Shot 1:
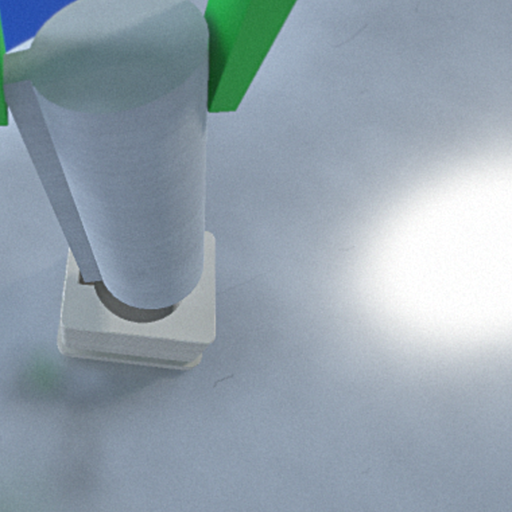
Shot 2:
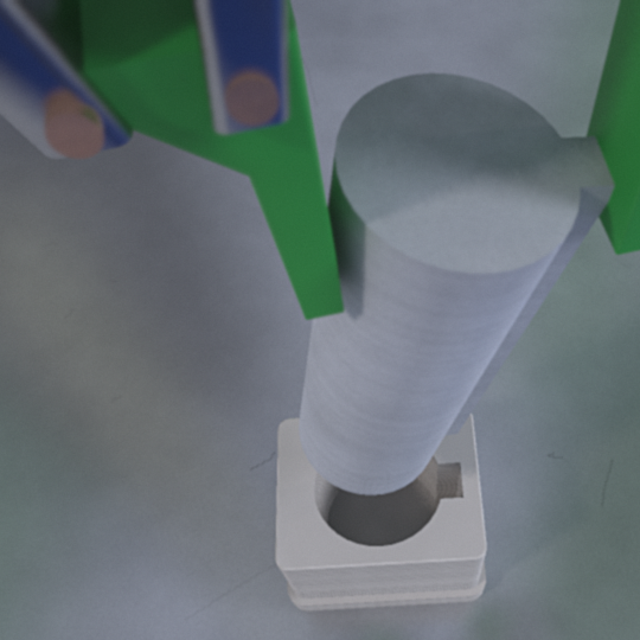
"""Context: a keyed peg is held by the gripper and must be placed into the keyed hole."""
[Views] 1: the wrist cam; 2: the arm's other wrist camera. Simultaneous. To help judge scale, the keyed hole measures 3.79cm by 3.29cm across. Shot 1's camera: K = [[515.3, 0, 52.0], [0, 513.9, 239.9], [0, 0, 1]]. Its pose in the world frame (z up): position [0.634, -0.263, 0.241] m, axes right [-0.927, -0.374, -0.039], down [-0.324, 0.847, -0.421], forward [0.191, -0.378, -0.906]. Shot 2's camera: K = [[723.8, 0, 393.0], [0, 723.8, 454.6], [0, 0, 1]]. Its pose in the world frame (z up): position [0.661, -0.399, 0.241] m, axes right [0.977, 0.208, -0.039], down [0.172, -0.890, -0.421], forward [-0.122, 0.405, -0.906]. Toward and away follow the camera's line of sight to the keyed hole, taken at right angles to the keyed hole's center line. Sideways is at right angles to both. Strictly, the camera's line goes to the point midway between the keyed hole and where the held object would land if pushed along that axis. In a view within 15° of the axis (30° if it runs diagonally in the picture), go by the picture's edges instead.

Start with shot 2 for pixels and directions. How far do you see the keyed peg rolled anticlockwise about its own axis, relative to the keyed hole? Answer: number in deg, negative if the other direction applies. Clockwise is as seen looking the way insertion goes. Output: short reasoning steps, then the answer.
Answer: Across its tip, its midline runs from [288, 440] to [443, 419]
Matched to the keyed hole, that would run from [287, 427] to [445, 431]
So it's rolled about 10° anticlockwise
Final answer: +10
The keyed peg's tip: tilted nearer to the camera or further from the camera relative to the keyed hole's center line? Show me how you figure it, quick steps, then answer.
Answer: Tip at [367, 429]
50 mm back along its center line: [410, 309]
If it were straight, that would be at [346, 292]
The difference has a component of 21.5 px nearer to the camera
At about 4.95 px/mm, that's 21.5 / 4.95 = 4.3 mm
Its rear end leans asin(4.3 / 50) = 5° that way, so its tip points further from the camera
Final answer: further
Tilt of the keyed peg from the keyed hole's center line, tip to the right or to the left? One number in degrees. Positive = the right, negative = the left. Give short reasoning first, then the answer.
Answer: Tip at [367, 429]
50 mm back along its center line: [410, 309]
If it were straight, that would be at [346, 292]
The difference has a component of 60.7 px to the right
At about 6.06 px/mm, that's 60.7 / 6.06 = 10.0 mm
Its rear end leans asin(10.0 / 50) = 12° that way, so its tip points to the left
Final answer: -12
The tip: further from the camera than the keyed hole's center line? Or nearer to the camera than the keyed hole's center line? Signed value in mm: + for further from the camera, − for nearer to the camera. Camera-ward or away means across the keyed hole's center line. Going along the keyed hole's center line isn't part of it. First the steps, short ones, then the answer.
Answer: Shot 2: tip at [367, 429], keyed hole at [377, 484]
Shot 1: tip at [150, 261], keyed hole at [139, 277]
Let g be the gap along the axis, d the offset away from shot 2's camera, and s the offset to the right in shot 2
s ≈ -0.3 mm
In shot 2 it looks 12.7 mm out along the axis: 0.39 g + 0.92 d = 12.7
In shot 1 it looks 5.6 mm out along the axis: 0.37 g - 0.88 d - 0.3 s = 5.6
Solving: g = 23.8 mm, d = 3.7 mm
Final answer: +3.7
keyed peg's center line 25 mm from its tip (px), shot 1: [143, 218]
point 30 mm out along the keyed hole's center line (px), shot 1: [151, 241]
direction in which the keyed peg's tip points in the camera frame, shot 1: [0.24, 0.49, 0.84]
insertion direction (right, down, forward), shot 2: [0.04, 0.42, 0.91]
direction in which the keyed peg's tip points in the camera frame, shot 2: [-0.17, 0.36, 0.92]
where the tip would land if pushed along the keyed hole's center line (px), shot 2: [374, 471]
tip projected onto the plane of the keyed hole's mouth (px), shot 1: [141, 287]
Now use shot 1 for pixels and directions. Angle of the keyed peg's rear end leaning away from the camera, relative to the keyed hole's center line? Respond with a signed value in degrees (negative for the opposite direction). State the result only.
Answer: +1
